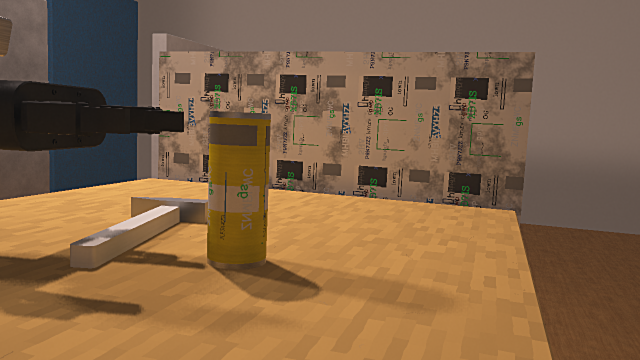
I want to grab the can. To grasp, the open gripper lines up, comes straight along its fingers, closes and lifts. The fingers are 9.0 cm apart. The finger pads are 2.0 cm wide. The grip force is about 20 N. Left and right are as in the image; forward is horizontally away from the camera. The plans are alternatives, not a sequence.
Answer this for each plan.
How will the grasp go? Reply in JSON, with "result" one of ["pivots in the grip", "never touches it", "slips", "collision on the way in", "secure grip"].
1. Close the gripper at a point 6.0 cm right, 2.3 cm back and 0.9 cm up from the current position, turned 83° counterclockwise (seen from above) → {"result": "never touches it"}
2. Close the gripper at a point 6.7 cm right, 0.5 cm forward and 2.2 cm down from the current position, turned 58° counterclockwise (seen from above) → {"result": "secure grip"}
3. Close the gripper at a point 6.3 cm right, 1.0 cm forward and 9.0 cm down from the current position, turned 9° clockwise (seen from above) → {"result": "collision on the way in"}
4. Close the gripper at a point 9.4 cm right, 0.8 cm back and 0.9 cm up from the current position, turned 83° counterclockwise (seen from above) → {"result": "collision on the way in"}
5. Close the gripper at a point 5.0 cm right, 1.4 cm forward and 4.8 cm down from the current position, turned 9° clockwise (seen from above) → {"result": "slips"}
